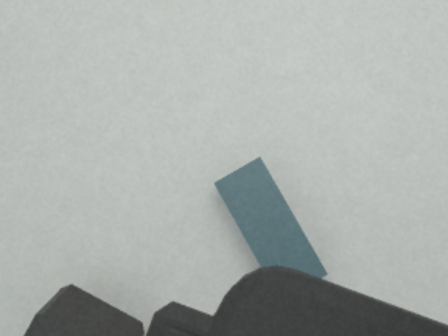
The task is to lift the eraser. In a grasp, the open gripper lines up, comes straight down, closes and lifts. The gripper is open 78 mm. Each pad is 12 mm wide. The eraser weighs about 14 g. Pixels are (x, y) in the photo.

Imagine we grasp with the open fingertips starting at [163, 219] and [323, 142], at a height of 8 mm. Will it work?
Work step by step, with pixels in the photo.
Way in: clear.
The fingers overlap it by 5 mm from their tips.
Width at the pads: 23 mm
Once gripped, the pads press on it head-on.
Weight: about 14 g
Center of mass: [270, 228], 24 mm horizontally from the middle of where it's gripped
The pads can hold that.
Answer: Yes
